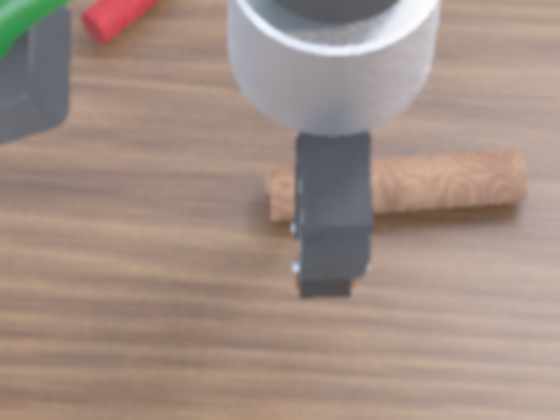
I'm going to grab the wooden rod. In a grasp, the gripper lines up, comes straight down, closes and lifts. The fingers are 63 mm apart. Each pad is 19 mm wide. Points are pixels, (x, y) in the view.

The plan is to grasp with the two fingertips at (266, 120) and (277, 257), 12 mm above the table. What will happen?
It's held firmly, and lifts cleanly.
